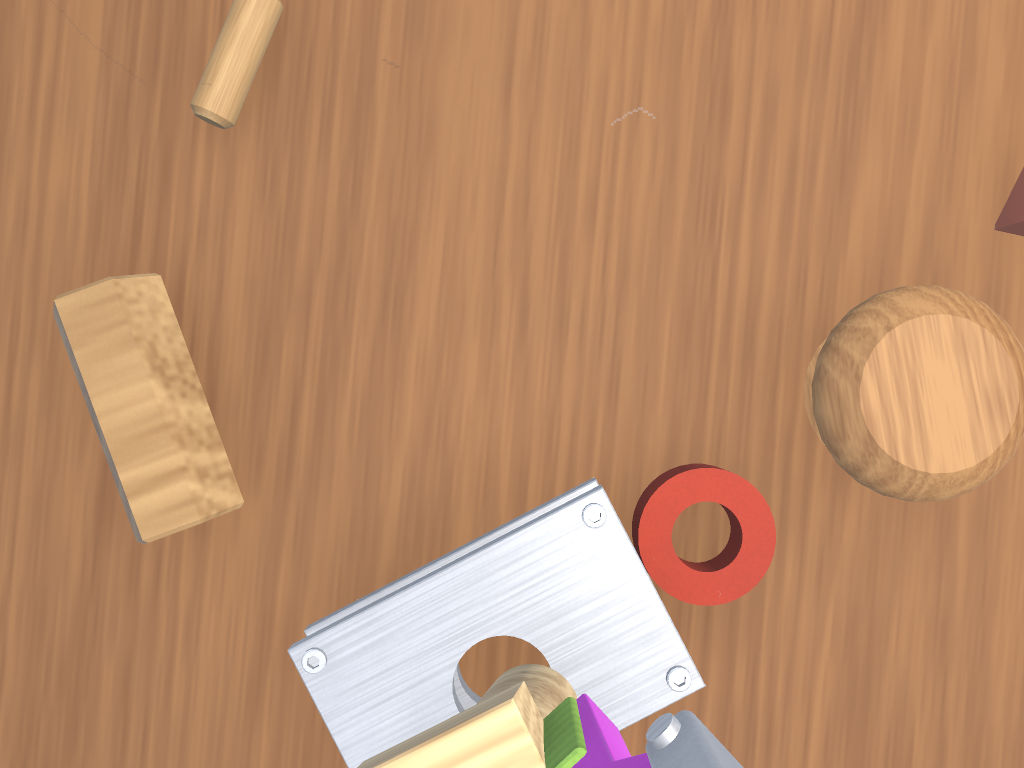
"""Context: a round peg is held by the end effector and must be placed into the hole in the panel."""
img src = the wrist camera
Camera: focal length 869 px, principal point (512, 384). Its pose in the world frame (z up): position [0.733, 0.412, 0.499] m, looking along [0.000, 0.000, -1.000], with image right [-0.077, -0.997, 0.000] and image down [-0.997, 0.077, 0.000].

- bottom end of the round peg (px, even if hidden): (533, 712)
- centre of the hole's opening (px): (503, 686)
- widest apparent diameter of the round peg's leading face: 84 px
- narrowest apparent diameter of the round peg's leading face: 79 px
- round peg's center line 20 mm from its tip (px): (523, 731)
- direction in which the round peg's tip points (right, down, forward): [0.14, 0.14, 0.98]
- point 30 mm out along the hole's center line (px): (502, 732)
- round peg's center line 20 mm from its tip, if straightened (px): (535, 744)
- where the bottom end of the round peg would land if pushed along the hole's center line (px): (532, 700)
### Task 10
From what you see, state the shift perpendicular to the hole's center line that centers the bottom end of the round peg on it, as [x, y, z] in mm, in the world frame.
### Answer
[4.3, 7.4, 0.0]
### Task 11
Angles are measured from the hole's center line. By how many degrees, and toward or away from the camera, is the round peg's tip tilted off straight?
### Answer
8.5 degrees, away from the camera.
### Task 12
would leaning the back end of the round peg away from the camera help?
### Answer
yes
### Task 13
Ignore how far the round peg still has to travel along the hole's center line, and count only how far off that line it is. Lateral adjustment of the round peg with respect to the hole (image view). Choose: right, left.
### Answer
Left
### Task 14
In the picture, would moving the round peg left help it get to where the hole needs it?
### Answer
Yes
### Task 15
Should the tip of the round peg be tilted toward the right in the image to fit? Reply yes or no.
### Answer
no
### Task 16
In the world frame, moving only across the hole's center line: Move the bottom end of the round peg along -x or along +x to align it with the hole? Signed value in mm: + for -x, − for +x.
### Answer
-4.3
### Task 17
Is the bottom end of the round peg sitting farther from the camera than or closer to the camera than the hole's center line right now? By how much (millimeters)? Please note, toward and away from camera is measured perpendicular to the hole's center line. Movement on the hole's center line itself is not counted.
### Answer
3.9 mm farther
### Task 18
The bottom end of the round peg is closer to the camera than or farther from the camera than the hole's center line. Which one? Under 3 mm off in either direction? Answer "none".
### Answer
farther
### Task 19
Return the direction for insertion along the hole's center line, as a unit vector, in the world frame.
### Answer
[0.00, 0.00, -1.00]
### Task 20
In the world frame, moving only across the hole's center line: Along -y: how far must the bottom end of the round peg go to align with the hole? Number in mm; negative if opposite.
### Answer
-7.4
